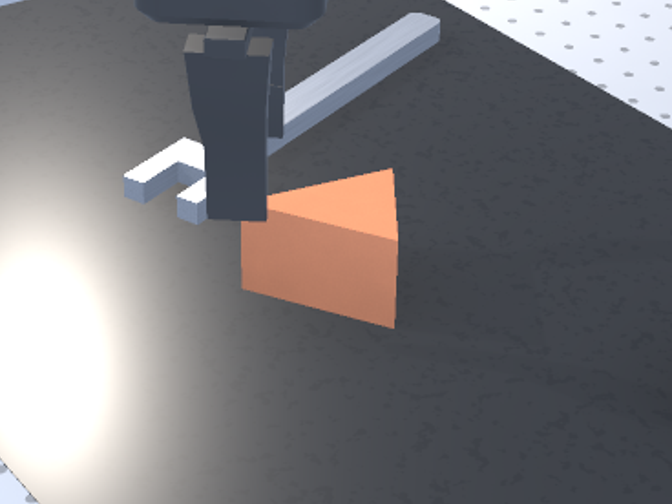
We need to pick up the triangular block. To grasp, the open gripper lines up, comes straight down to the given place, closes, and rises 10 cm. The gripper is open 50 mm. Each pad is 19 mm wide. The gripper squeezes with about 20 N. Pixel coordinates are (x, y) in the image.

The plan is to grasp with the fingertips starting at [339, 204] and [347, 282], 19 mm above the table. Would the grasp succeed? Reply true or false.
true
